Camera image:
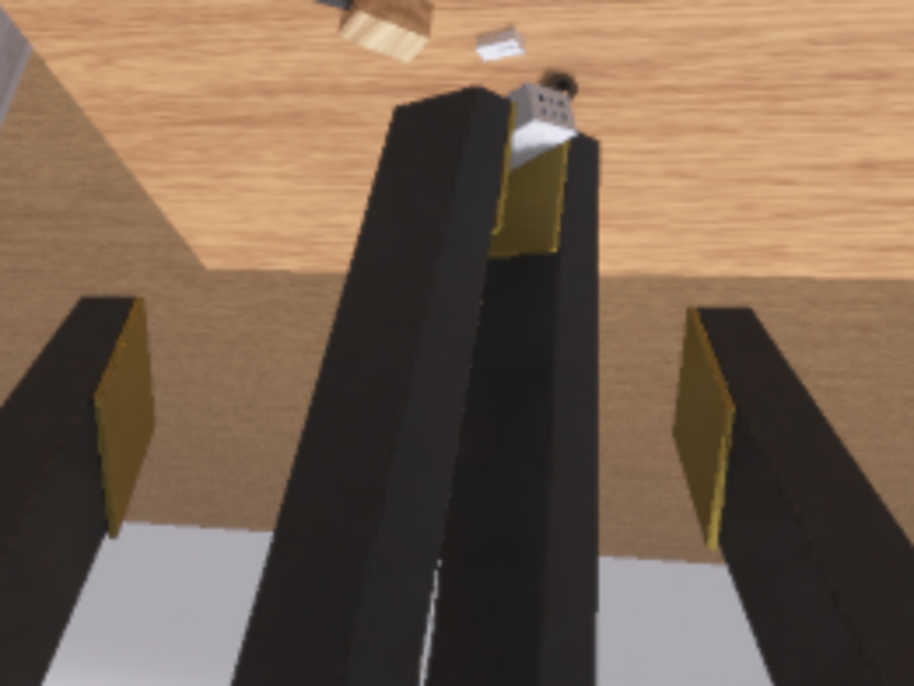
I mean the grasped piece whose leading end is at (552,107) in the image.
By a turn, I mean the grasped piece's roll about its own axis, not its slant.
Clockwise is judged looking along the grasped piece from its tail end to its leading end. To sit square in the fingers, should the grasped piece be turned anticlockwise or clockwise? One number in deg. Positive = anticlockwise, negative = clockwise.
8
